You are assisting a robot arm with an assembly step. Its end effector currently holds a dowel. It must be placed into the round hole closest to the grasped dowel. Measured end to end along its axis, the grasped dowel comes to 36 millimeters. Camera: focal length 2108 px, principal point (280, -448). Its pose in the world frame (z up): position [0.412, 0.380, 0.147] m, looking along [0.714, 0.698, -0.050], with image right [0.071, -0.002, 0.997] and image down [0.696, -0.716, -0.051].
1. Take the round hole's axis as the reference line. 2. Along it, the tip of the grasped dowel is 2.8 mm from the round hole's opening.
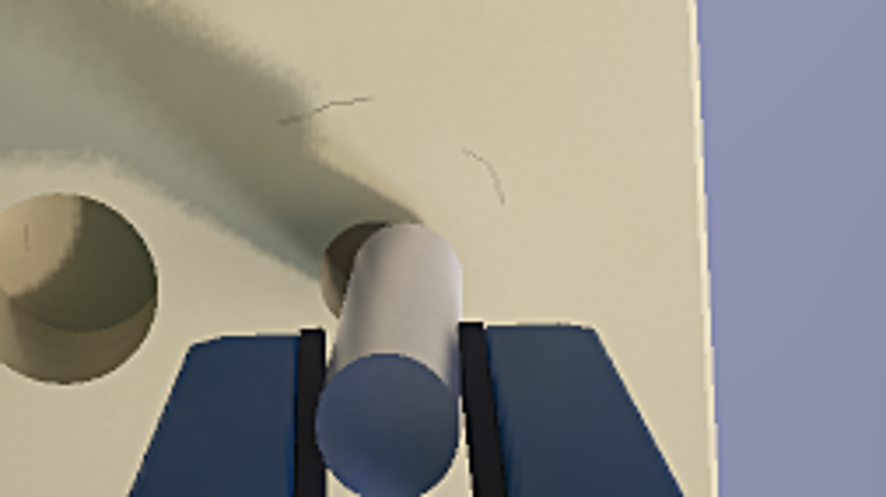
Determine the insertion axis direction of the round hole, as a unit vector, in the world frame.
[0.69, 0.73, 0.00]
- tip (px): (406, 280)
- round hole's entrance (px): (376, 278)
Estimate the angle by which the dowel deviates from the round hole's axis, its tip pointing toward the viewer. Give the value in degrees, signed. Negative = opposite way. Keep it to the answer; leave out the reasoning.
-9
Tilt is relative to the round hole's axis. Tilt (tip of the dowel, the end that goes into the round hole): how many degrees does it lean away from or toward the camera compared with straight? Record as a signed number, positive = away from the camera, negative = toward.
9°
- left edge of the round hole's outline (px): (318, 278)
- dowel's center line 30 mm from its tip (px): (391, 396)
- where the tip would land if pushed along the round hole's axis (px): (406, 265)
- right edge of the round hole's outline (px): (434, 278)
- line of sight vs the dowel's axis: 13°
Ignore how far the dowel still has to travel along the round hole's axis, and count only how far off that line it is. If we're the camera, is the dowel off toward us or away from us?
toward us
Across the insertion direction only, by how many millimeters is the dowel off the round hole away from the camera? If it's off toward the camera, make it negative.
-0.9 mm
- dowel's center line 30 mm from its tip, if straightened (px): (413, 474)
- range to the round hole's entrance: 16.8 cm
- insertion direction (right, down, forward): [0.05, -0.04, 1.00]
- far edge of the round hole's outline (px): (377, 334)
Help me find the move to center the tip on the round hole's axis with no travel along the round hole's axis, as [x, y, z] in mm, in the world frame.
[0.6, -0.6, -2.3]
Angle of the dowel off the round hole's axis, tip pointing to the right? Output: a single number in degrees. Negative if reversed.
2
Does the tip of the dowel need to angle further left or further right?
Further left
